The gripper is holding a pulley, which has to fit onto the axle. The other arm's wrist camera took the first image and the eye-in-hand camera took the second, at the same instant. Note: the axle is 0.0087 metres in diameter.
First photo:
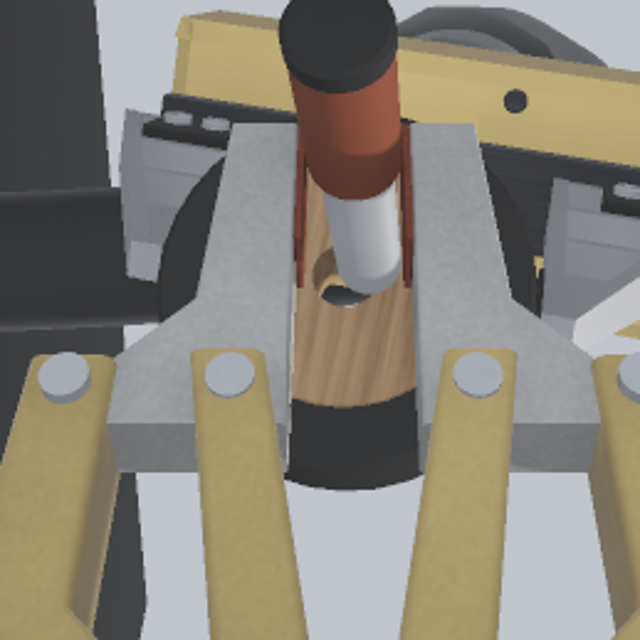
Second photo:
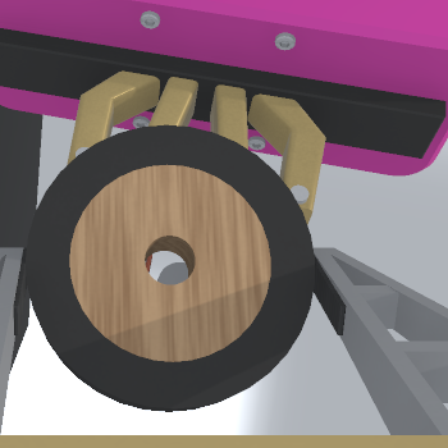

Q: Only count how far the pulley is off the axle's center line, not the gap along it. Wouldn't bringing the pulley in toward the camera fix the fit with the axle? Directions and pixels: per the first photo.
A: No

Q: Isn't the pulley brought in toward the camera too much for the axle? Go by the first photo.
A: Yes

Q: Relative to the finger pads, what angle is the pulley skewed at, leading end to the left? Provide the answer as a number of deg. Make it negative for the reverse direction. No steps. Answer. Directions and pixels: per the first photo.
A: -1

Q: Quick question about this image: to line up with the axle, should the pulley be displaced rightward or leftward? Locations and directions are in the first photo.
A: It should be displaced rightward.

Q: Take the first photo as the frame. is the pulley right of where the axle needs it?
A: no

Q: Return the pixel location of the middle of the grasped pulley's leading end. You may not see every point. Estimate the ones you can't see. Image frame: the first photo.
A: [345, 275]

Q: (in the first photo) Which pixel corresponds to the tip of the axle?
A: [369, 263]

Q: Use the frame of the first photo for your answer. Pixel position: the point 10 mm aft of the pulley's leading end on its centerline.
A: [349, 300]

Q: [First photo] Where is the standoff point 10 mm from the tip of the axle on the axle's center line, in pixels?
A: [372, 289]

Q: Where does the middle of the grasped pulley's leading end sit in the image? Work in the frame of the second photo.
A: [164, 273]

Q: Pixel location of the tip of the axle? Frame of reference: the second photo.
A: [180, 284]

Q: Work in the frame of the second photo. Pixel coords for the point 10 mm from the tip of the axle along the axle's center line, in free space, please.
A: [185, 273]

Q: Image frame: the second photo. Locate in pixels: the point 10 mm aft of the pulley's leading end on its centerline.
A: [169, 262]

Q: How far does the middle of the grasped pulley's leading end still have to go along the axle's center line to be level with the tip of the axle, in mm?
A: 1.0 mm

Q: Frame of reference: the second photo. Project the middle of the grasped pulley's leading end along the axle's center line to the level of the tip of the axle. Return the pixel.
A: [164, 274]

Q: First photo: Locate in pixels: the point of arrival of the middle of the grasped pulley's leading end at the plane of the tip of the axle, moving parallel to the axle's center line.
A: [345, 272]

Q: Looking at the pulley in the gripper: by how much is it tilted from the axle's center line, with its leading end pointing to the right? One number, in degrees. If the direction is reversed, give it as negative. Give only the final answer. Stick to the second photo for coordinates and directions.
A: 1
